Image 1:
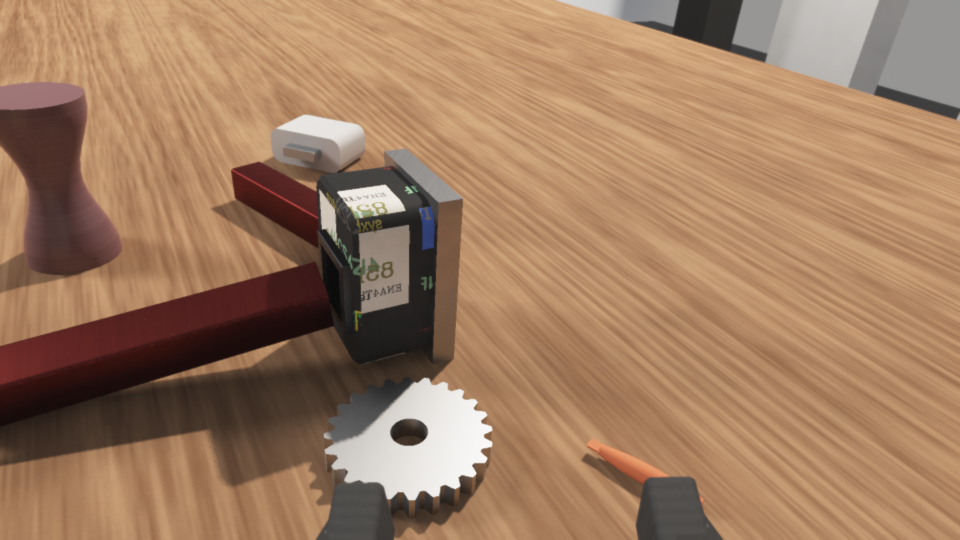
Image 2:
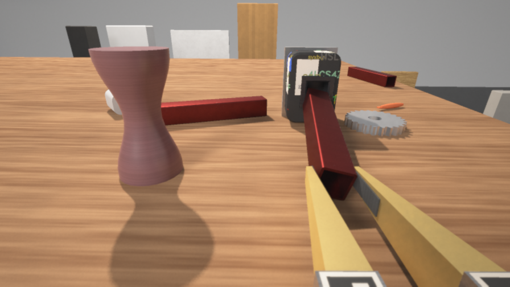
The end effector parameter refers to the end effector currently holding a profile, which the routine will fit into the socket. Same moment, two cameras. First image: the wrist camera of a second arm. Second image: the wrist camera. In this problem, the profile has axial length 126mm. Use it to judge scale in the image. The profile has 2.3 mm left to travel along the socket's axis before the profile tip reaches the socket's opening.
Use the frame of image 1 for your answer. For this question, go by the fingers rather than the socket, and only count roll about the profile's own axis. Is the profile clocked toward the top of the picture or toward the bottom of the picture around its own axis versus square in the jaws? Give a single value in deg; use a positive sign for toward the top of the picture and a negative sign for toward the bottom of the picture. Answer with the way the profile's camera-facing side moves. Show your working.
Across its leading end, its midline runs from (318, 277) to (331, 311)
Square in the fingers, that would run from (319, 280) to (330, 307)
So it's rolled about 11° toward the bottom of the picture
Answer: -11
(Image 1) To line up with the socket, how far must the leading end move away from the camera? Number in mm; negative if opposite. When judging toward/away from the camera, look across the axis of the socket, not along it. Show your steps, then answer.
Image 1: leading end at (324, 293), socket at (330, 282)
Image 2: leading end at (315, 99), socket at (317, 92)
Let g be the gap along the axis, d the offset away from image 1's camera, and s the offset downward in image 1
s ≈ 4.1 mm
In image 1 it looks 3.3 mm out along the axis: 0.97 g + 0.22 d = 3.3
In image 2 it looks -5.4 mm across the axis (right is positive): -0.99 d - 0.16 s = -5.4
Solving: g = 2.3 mm, d = 4.8 mm
Answer: -4.8
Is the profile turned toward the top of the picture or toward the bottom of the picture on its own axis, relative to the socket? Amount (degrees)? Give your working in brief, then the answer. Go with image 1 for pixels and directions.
Across its leading end, its midline runs from (318, 277) to (331, 311)
Matched to the socket, that would run from (319, 281) to (330, 307)
So it's rolled about 12° toward the bottom of the picture
Answer: 12° down
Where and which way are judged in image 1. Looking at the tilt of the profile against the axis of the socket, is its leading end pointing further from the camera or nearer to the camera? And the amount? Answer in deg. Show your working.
If it were straight, the profile would be seen about 78° from end-on
It's seen about 86° from end-on
Its tail end leans 86 - 78 = 8° further from the camera, so its leading end points nearer to the camera
Answer: 8° nearer
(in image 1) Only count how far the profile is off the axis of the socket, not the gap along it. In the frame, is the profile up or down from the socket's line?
It's down from the line in the frame.
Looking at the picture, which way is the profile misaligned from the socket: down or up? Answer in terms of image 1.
Down
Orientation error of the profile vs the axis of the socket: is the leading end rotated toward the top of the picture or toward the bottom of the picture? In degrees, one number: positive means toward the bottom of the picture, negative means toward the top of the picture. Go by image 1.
-4
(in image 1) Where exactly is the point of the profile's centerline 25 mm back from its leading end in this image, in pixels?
(261, 311)
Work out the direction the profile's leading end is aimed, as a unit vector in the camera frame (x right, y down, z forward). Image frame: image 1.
[0.91, -0.27, 0.30]
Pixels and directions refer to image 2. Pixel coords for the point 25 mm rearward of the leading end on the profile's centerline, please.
(317, 110)
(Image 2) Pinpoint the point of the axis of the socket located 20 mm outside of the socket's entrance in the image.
(321, 97)
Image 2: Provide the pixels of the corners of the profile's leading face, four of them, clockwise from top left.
(308, 87), (328, 92), (321, 111), (302, 106)
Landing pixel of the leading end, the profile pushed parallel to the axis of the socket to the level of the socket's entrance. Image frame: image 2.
(314, 98)
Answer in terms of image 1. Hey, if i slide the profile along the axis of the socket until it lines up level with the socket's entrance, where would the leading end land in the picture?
(330, 292)
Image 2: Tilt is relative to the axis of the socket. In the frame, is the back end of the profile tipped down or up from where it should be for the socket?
down
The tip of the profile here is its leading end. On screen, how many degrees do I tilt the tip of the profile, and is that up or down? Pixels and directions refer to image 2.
8°, down
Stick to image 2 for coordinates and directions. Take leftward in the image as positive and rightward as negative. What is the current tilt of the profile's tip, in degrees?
-4°
